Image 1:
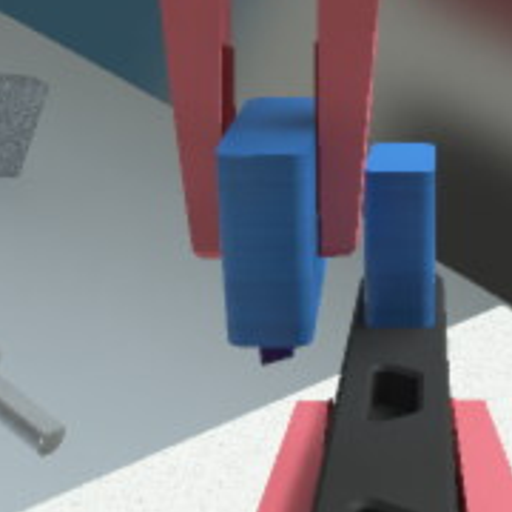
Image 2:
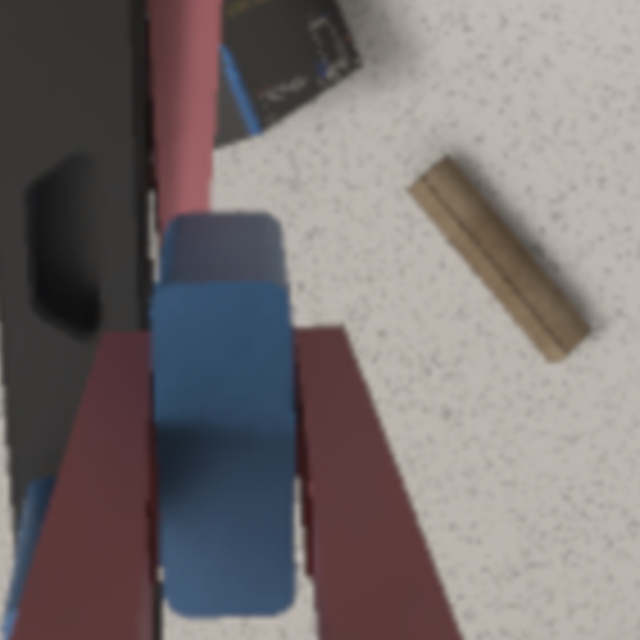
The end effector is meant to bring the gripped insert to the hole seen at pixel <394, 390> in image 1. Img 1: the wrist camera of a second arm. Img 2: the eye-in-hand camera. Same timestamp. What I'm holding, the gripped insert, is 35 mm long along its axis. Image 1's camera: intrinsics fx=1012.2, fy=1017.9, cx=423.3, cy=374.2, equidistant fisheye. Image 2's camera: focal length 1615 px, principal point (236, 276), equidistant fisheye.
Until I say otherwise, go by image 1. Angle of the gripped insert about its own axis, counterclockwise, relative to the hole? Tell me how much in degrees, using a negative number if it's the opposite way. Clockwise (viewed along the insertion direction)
1

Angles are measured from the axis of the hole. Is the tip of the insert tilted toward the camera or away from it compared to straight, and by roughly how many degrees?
Away from the camera, 7°

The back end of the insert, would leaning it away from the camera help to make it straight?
Yes

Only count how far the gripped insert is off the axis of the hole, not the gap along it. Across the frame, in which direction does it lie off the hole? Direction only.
left

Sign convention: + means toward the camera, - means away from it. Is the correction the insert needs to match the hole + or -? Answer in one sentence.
The correction is +.
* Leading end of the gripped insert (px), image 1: (282, 338)
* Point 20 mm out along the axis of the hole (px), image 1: (394, 262)
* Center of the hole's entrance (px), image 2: (66, 250)
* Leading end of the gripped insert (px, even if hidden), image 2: (227, 341)
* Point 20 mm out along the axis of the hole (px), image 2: (49, 323)
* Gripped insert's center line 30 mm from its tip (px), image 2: (226, 437)
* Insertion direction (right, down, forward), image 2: [-0.01, -0.38, 0.92]
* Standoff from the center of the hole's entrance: 5 mm
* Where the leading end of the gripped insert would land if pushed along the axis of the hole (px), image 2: (227, 323)
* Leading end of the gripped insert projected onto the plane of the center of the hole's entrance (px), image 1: (283, 367)

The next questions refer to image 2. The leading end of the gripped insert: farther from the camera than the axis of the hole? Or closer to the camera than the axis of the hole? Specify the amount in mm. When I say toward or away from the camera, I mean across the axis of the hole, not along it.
Farther, 7 mm

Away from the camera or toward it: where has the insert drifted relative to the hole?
Away from it
